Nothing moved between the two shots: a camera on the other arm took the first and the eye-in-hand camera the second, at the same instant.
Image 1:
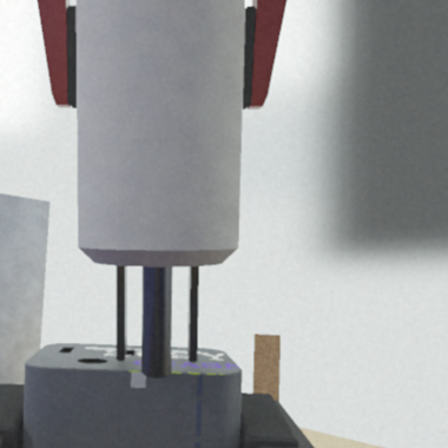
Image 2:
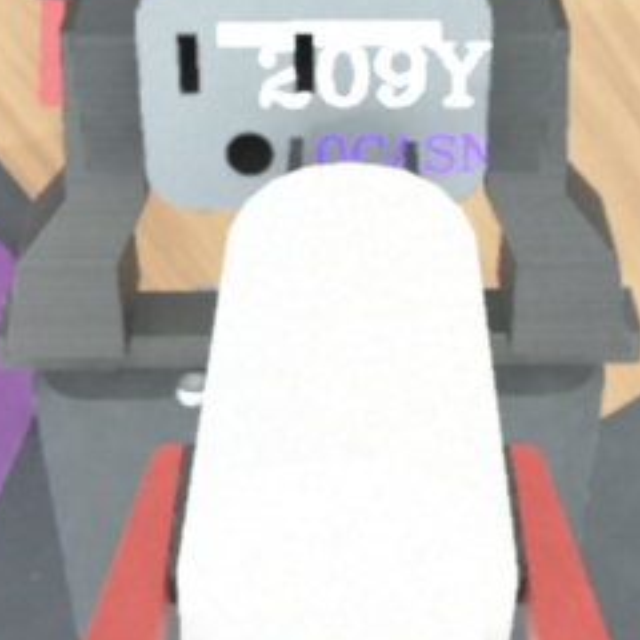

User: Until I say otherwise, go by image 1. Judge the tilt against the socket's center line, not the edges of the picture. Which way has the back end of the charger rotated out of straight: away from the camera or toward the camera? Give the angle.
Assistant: Toward the camera, 4°

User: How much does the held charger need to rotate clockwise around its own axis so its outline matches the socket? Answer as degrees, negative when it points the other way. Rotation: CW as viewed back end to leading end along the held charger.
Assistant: -2

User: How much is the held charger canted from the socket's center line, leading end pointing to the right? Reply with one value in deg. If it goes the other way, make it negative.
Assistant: 2

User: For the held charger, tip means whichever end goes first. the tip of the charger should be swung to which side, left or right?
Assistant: left

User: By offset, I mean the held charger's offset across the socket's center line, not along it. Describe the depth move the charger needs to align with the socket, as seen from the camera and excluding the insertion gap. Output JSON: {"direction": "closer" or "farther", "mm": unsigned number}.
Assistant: {"direction": "farther", "mm": 11.9}

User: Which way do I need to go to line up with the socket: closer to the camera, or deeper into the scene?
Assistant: Deeper into the scene.
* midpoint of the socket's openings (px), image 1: (95, 355)
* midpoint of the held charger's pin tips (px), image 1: (156, 365)
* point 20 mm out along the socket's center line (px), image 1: (98, 252)
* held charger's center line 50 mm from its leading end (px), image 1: (159, 61)
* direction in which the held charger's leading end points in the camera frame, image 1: [0.00, 0.99, 0.11]
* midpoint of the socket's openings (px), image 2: (248, 106)
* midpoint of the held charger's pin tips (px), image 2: (351, 201)
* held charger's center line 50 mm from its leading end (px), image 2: (347, 509)
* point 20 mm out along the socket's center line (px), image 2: (238, 186)
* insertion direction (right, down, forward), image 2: [-0.02, -0.46, 0.89]
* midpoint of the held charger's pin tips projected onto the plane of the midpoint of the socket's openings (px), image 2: (351, 198)
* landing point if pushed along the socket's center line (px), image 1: (156, 369)
